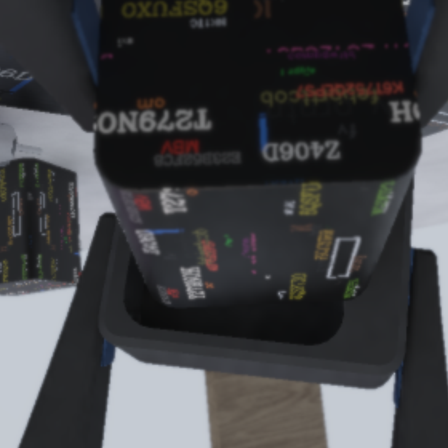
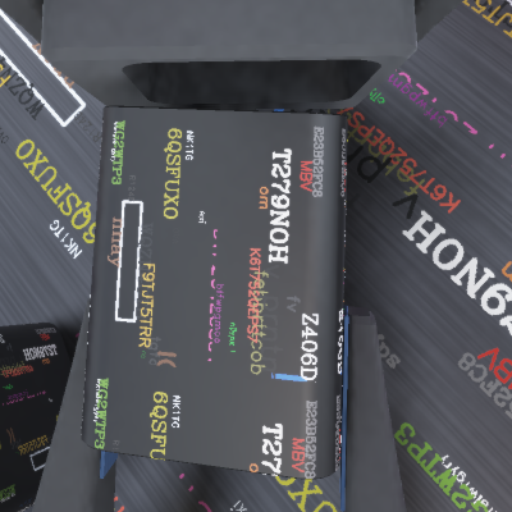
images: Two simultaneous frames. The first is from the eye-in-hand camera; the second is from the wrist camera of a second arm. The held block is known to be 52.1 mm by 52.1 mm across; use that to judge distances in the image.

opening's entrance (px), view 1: [241, 228]
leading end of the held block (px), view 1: [255, 199]
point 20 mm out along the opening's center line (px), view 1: [234, 203]
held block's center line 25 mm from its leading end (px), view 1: [254, 154]
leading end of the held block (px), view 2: [236, 116]
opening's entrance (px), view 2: [249, 85]
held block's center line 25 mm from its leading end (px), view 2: [232, 222]
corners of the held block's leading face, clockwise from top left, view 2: [92, 104], [346, 113], [347, 125], [162, 118]
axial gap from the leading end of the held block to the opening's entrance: 6.3 mm
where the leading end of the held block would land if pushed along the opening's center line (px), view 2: [236, 90]
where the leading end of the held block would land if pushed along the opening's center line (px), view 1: [257, 207]
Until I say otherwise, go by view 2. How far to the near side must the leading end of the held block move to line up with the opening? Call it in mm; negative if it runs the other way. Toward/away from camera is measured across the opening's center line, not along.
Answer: +5.7
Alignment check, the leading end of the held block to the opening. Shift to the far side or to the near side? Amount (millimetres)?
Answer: 5.7 mm to the near side
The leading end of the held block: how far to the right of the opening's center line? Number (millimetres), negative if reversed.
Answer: -3.2
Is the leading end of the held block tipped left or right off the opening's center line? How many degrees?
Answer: 3° right
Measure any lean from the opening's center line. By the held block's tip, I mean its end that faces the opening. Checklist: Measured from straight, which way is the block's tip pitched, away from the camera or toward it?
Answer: The tip is pitched 5° toward the camera.
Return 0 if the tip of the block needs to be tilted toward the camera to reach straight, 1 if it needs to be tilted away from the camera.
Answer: 1
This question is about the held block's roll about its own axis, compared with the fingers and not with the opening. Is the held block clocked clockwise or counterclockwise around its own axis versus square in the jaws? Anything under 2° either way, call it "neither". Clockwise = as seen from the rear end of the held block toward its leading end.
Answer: neither
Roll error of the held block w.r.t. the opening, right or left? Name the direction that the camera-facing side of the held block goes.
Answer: left
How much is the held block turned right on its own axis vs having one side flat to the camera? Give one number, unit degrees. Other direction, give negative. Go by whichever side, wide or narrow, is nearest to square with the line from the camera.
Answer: -10
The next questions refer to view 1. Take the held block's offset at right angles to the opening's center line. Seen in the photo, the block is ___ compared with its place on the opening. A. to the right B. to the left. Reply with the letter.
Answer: A
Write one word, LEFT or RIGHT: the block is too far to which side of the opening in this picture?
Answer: RIGHT
